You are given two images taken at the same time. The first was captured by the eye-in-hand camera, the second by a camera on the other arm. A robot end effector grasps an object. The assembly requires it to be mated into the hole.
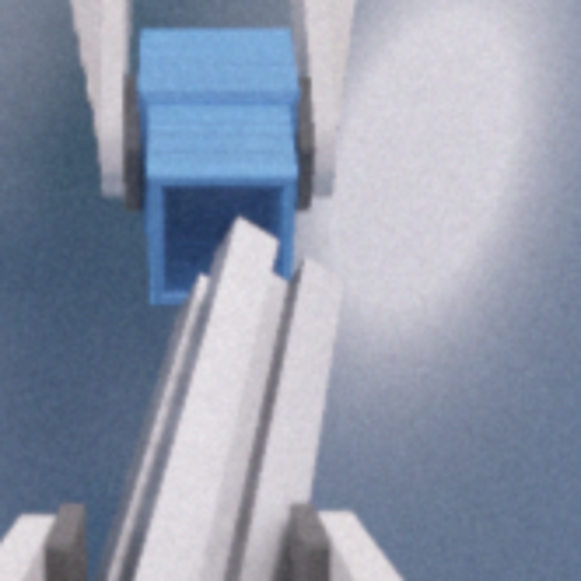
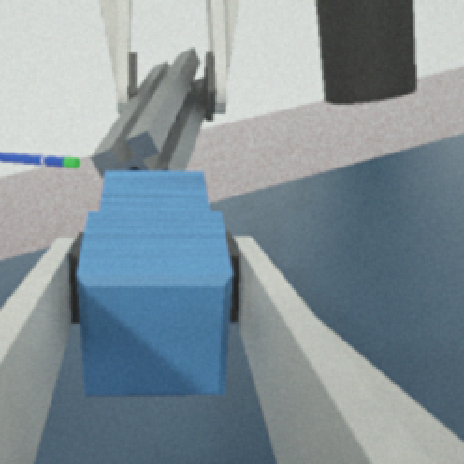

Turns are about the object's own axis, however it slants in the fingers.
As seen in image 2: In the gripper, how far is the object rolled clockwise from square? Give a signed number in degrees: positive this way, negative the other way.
-29

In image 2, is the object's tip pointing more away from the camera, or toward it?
Toward

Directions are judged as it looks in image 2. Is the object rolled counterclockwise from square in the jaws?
Yes
